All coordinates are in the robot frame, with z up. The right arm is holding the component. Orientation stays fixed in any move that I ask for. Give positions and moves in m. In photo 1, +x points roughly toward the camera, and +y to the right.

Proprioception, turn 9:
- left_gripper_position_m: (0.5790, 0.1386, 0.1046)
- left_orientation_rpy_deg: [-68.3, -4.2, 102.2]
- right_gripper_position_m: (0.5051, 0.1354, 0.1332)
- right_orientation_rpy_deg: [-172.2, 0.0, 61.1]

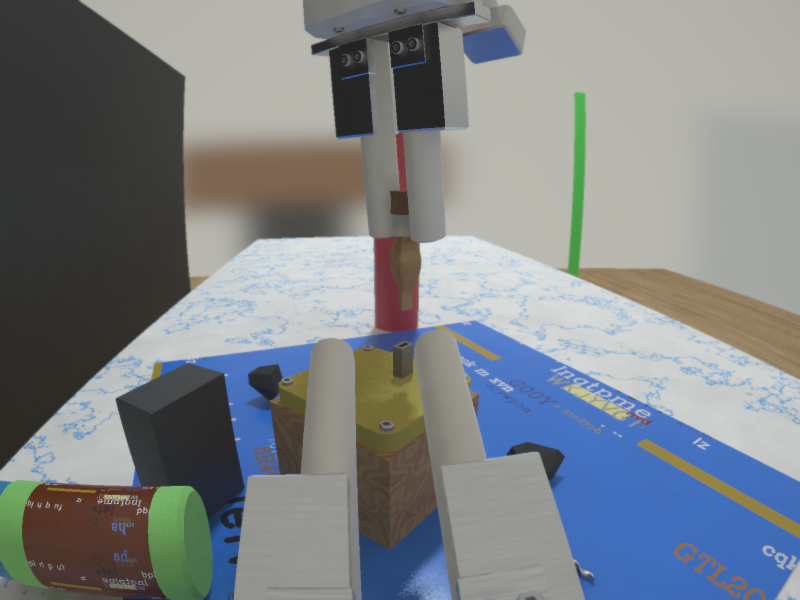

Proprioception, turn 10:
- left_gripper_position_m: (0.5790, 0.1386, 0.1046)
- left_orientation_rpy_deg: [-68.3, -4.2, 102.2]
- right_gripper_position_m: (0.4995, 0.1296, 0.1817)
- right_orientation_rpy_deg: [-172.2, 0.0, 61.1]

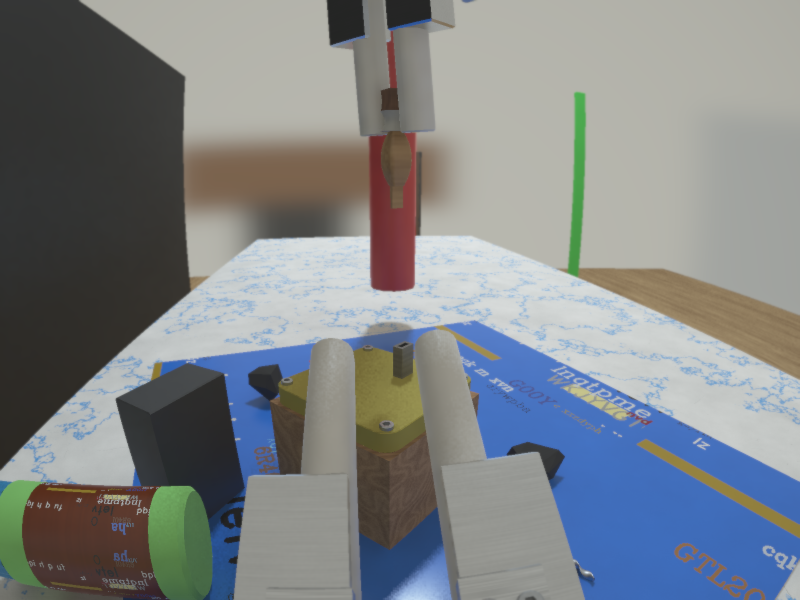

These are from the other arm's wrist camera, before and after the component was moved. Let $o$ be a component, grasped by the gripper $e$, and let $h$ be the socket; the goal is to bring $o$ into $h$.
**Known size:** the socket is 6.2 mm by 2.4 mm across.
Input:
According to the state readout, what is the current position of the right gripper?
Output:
(0.4995, 0.1296, 0.1817)

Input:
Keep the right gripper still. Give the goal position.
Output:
(0.4995, 0.1296, 0.1817)

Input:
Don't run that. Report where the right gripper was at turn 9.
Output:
(0.5051, 0.1354, 0.1332)
